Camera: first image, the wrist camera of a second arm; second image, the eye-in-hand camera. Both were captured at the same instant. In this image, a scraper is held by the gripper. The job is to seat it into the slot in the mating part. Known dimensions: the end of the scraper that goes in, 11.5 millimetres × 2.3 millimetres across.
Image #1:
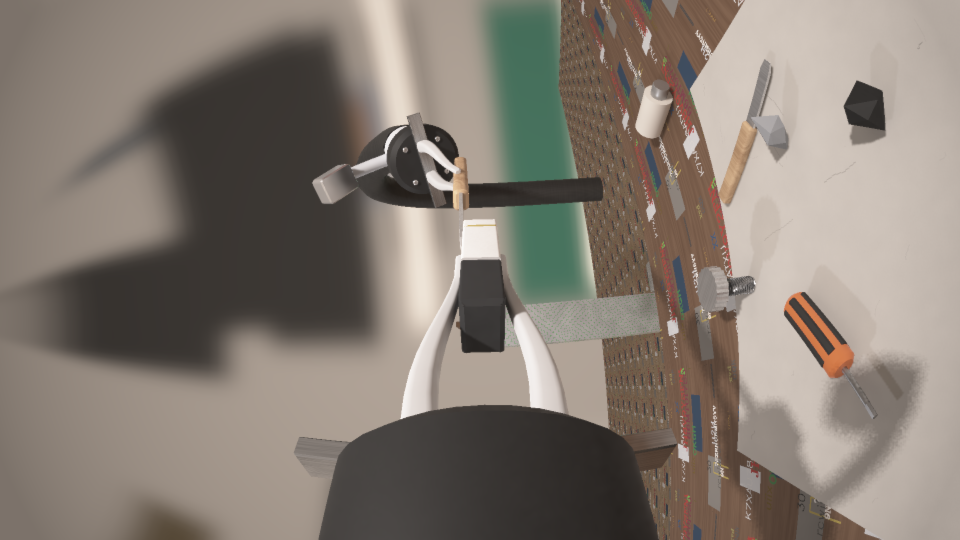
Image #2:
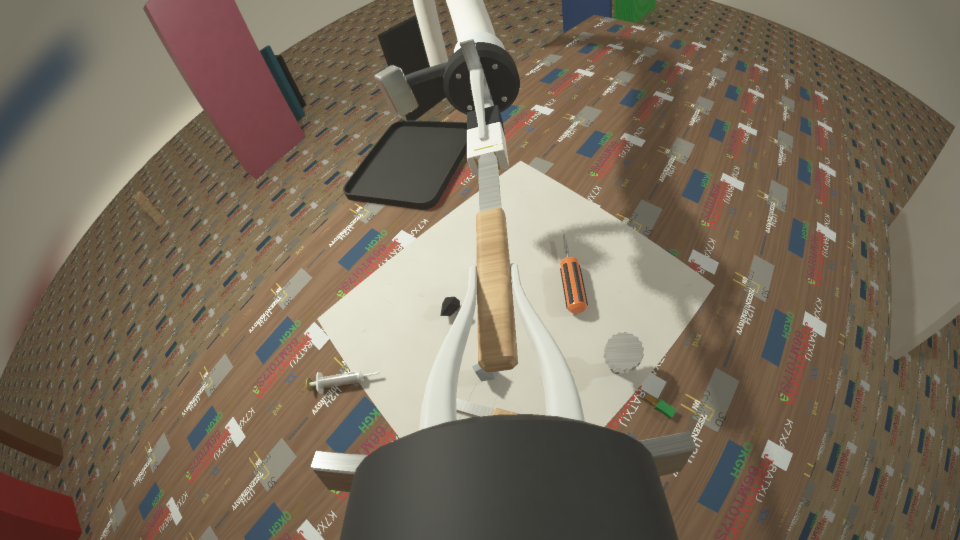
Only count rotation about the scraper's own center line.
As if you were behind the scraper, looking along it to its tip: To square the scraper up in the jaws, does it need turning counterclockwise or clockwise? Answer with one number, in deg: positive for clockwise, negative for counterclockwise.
12
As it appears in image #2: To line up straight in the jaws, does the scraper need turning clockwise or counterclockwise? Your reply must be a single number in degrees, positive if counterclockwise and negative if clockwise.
-12
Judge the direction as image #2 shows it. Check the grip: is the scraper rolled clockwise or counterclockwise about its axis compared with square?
counterclockwise
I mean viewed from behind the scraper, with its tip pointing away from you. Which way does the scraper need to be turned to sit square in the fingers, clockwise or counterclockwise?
clockwise
